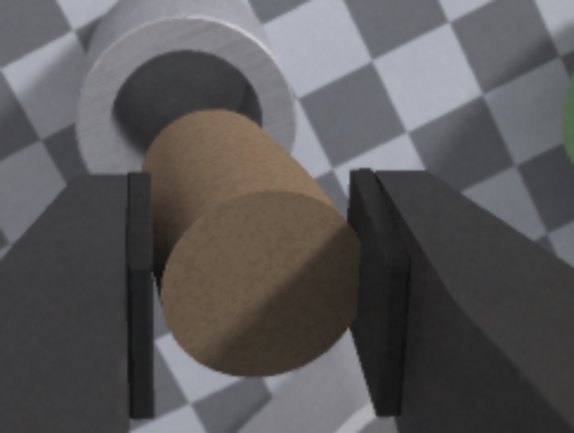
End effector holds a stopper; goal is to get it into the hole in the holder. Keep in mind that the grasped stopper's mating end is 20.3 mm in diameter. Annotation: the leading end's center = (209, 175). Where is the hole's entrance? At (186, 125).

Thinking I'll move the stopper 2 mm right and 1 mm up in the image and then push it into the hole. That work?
Not yet. That move goes the wrong way. Tilt the stopper's tail end 8.2° left and 6.3° up in the image, pivoting on its leading end. Move the stopper 2 mm left and 1 mm up in the image. Then push it straight in.
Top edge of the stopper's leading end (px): (212, 109)
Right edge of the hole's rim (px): (262, 125)
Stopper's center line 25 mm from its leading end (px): (254, 265)
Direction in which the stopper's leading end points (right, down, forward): [-0.13, -0.40, 0.91]
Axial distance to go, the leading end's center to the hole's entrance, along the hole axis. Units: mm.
Can't tell exactly from nearly end-on: about 17 to 36 mm. A side view would help.
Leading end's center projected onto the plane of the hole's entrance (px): (202, 135)
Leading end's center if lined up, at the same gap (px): (191, 163)
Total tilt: 10.4°
